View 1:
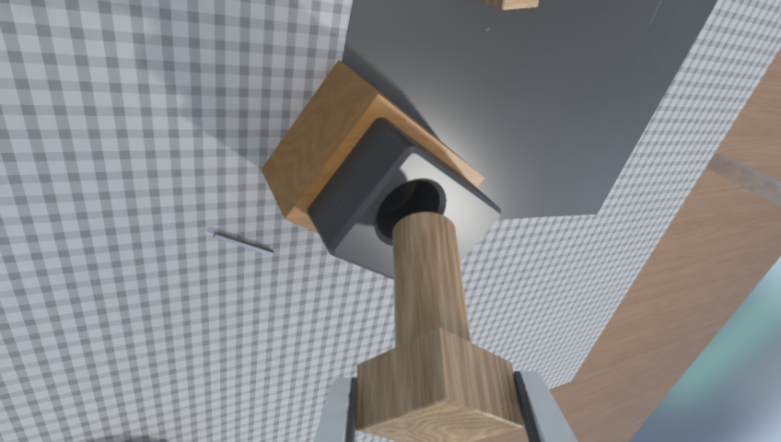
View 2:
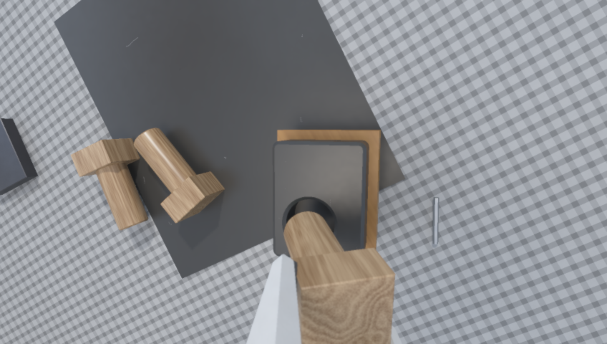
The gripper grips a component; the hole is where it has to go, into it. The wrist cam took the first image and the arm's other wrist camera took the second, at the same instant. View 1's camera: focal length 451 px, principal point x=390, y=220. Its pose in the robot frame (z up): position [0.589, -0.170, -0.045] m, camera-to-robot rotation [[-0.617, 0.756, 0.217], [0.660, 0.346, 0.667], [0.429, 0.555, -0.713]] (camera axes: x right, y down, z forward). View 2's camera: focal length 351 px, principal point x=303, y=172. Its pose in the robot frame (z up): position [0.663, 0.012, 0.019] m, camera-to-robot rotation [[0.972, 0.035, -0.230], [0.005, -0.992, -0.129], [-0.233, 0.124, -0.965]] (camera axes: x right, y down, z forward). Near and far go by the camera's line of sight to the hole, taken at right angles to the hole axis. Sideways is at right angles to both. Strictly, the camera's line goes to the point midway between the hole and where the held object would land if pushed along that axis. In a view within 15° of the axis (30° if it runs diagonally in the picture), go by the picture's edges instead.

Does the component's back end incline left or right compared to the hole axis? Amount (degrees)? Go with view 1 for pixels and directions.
left, 26.9°
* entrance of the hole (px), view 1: x=411, y=213
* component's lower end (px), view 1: x=423, y=230
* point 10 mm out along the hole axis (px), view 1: x=423, y=227
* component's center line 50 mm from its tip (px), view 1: x=433, y=354
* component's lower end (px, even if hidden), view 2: x=305, y=231
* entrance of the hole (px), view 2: x=309, y=224
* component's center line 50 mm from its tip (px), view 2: x=331, y=285
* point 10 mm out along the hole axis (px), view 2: x=305, y=229
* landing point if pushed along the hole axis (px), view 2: x=310, y=225
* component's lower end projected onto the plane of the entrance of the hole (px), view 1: x=410, y=214
